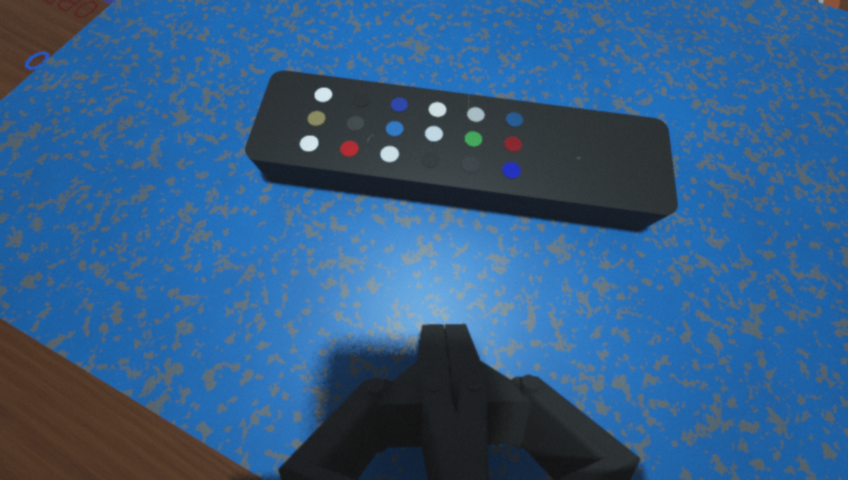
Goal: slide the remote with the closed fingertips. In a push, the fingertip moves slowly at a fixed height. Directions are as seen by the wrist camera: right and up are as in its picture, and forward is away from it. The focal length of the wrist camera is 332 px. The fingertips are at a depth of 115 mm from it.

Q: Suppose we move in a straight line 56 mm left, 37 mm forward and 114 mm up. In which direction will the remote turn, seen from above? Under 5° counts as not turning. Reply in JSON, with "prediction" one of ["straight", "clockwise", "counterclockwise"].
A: {"prediction": "clockwise"}
